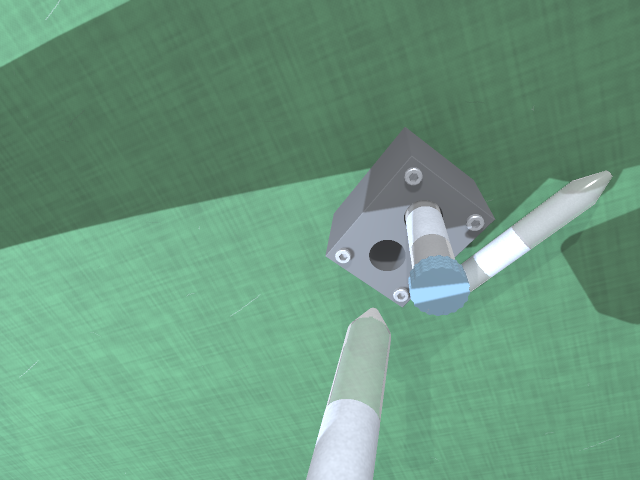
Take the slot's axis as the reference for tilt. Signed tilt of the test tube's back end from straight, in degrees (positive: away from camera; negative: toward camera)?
-1.8°
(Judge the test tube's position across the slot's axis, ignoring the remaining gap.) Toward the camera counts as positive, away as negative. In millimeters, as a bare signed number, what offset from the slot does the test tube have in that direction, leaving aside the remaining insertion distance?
1.6
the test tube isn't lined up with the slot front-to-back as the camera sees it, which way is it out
forward, toward the camera
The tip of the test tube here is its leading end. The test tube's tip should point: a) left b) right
a
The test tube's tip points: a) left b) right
b
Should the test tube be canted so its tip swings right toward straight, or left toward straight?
Left
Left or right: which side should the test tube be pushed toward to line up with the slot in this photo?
right
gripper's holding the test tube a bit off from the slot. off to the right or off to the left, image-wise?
to the left
